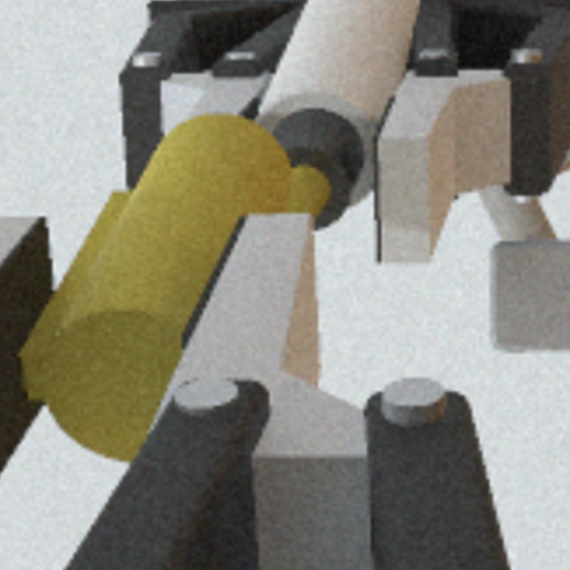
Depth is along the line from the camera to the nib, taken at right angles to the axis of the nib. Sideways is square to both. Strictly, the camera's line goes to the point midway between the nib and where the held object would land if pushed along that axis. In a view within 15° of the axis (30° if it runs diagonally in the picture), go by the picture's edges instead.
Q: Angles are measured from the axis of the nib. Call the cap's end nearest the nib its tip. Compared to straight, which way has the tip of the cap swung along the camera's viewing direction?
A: Toward the camera
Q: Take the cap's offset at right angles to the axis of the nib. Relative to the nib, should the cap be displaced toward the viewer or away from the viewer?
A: Away from the viewer
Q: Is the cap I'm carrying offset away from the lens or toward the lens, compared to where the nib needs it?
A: It's offset toward the lens.
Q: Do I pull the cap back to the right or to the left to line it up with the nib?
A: right
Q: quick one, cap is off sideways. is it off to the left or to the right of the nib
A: to the left
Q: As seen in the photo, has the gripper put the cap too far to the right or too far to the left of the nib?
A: It has put it too far to the left.
